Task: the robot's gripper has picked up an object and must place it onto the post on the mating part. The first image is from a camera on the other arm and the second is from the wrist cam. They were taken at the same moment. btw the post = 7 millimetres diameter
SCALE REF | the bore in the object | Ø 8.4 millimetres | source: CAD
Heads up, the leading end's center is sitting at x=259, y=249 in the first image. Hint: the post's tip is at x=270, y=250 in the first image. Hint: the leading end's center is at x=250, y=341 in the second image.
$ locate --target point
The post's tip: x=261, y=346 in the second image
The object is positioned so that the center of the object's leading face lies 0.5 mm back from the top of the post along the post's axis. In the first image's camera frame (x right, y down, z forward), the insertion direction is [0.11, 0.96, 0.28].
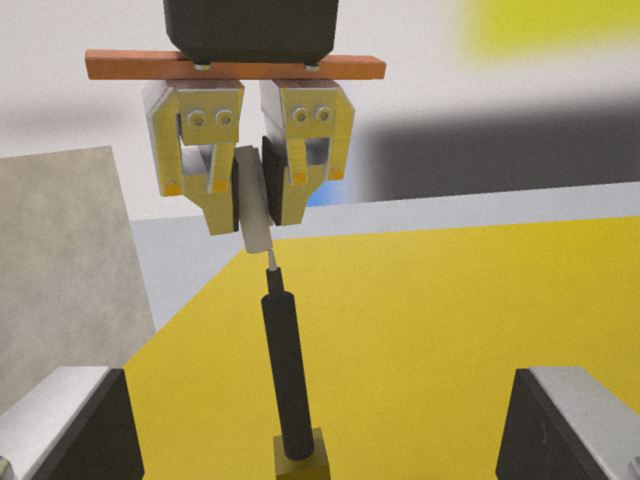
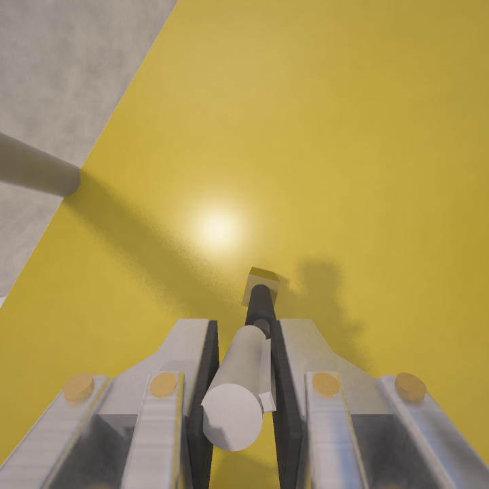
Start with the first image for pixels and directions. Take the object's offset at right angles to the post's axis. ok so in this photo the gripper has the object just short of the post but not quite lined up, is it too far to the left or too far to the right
too far to the left
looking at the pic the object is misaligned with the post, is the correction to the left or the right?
to the right
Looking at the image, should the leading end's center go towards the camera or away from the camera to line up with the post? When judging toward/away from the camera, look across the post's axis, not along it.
Towards
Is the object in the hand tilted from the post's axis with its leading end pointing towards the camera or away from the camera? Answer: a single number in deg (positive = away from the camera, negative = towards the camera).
-3
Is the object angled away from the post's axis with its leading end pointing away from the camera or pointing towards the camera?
Towards
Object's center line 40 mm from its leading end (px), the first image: x=238, y=150
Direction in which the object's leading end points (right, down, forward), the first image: [0.17, 0.96, 0.24]
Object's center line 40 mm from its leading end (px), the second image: x=231, y=412
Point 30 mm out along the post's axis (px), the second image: x=262, y=401
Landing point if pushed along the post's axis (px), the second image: x=250, y=341
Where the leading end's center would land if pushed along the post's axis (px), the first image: x=260, y=251
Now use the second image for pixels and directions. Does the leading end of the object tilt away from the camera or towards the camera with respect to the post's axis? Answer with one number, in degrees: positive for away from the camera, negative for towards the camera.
+3
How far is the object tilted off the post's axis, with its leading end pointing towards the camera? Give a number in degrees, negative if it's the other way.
-3
